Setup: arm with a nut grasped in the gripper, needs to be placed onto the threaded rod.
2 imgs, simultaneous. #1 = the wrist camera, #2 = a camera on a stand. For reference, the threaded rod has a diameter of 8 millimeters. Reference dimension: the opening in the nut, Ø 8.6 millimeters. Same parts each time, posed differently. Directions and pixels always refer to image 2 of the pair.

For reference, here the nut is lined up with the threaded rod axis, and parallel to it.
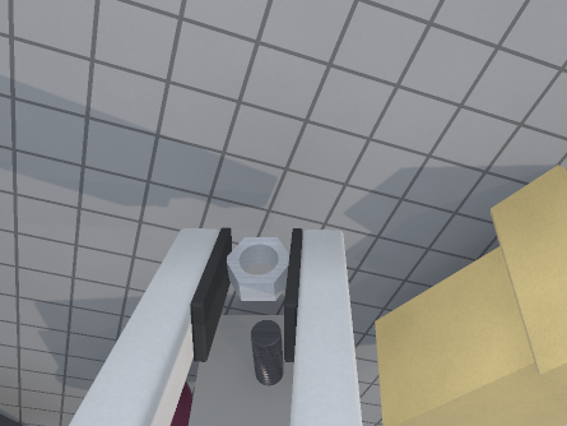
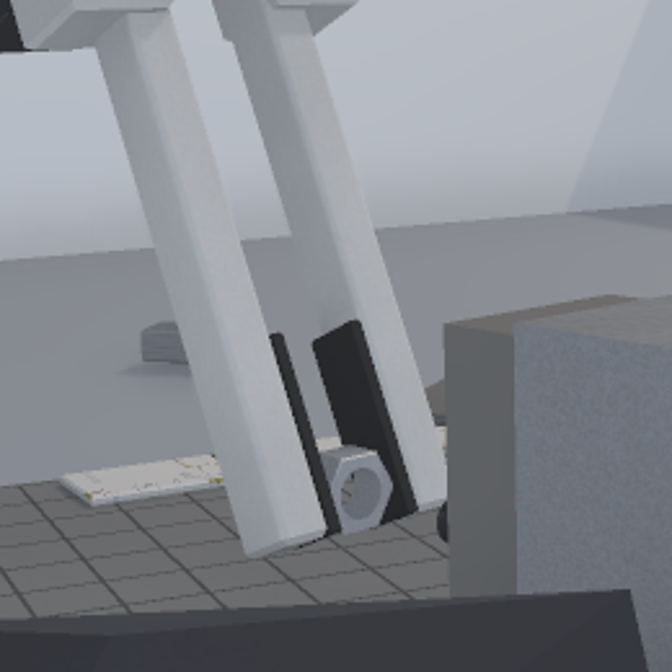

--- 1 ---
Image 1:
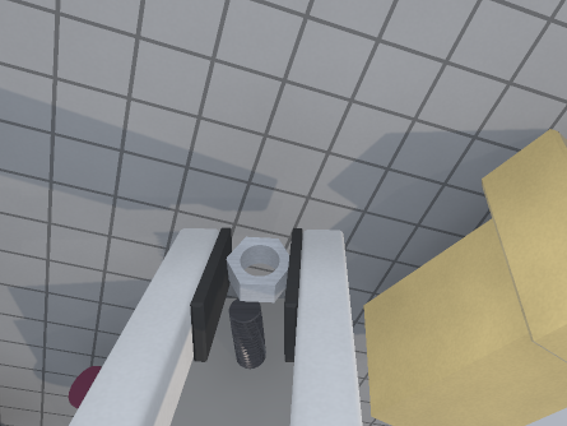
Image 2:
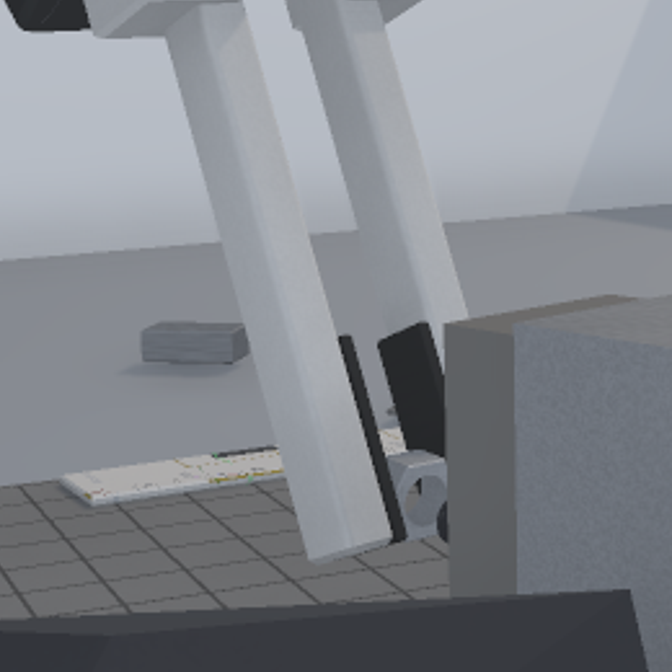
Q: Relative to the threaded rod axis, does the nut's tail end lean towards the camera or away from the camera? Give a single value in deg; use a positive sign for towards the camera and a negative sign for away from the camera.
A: -2.8
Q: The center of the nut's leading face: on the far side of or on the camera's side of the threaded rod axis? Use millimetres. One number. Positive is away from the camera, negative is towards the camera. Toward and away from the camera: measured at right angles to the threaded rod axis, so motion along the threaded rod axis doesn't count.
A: 4
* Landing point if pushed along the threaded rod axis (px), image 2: [474, 513]

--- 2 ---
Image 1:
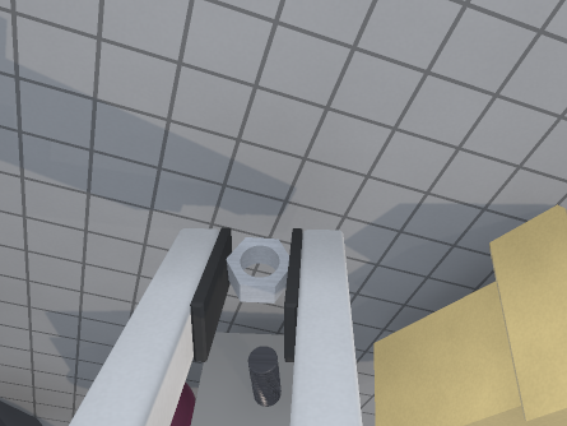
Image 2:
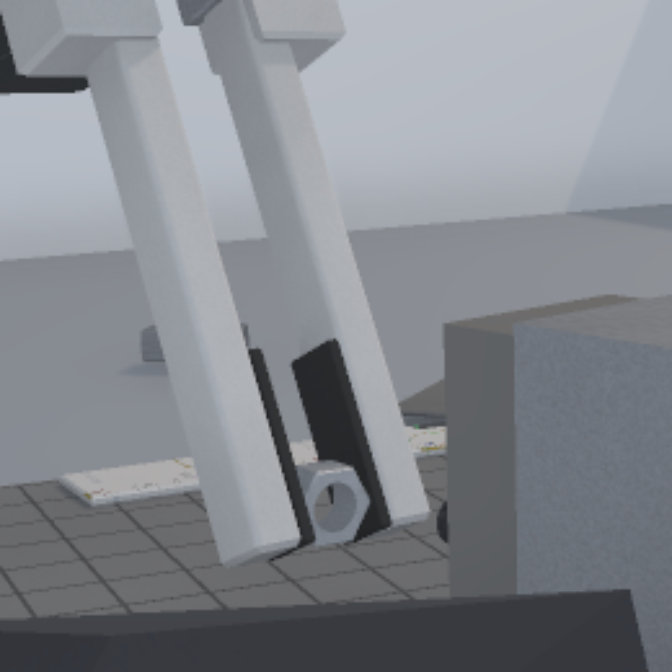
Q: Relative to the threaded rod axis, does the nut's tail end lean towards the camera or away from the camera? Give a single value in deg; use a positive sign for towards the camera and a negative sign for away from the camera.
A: -4.5
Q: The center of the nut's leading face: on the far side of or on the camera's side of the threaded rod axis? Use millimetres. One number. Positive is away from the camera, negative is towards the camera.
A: 2
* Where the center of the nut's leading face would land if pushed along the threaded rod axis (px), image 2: [458, 543]

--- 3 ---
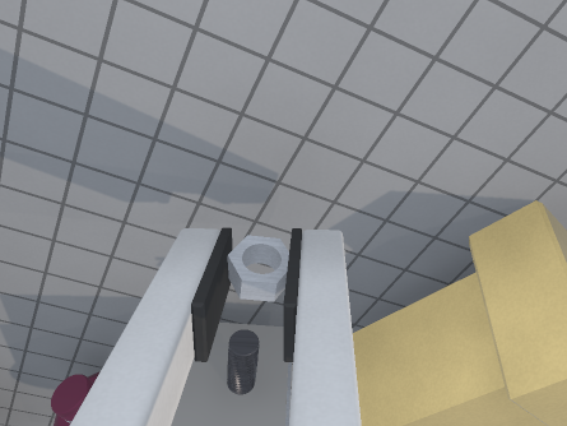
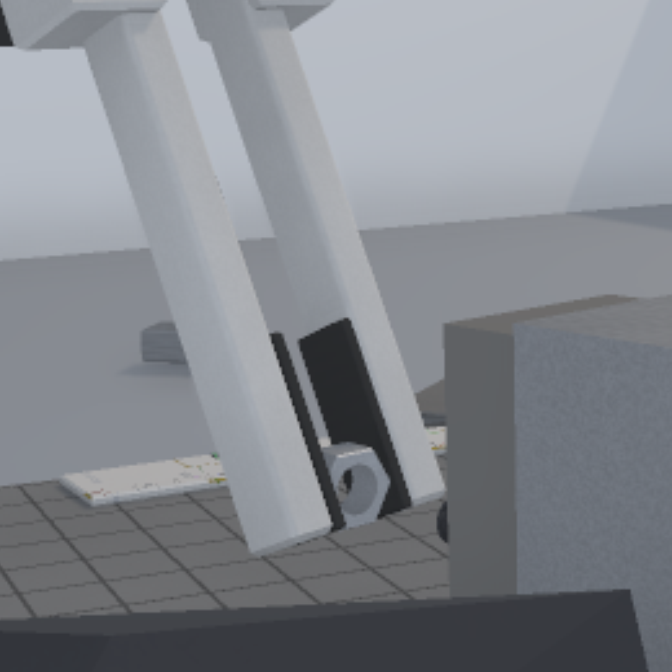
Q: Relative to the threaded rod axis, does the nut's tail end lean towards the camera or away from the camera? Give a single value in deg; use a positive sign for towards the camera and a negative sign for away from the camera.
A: -1.7
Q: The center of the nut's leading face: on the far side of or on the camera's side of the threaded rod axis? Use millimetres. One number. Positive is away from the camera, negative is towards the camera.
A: 2
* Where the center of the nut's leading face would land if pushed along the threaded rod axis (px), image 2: [465, 519]
